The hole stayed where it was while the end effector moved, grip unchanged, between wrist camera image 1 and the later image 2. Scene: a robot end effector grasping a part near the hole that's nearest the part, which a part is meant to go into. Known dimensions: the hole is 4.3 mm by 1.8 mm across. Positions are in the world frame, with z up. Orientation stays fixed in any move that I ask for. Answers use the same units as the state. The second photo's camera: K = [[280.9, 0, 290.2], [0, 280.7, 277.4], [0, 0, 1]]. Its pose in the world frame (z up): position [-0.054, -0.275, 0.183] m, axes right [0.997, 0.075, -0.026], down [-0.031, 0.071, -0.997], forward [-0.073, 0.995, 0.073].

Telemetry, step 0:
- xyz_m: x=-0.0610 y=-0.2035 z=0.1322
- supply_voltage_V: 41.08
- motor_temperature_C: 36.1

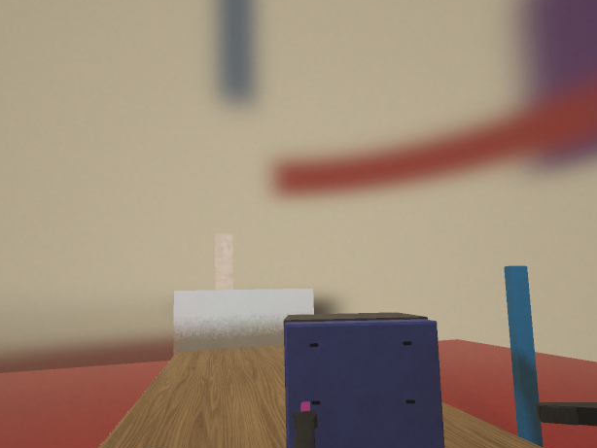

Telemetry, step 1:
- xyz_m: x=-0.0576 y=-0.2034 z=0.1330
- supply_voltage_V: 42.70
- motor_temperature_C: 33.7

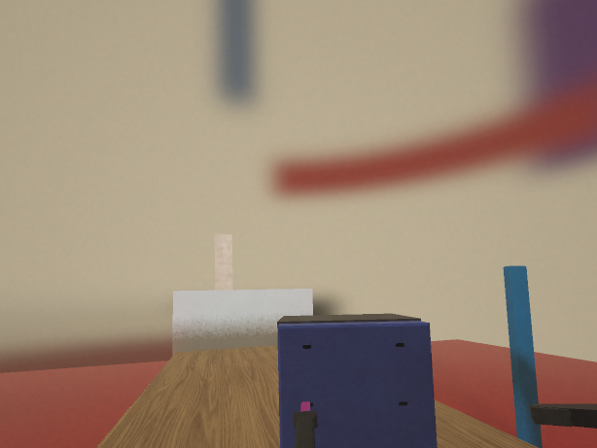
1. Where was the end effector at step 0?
x=-0.0610 y=-0.2035 z=0.1322
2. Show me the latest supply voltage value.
42.70 V
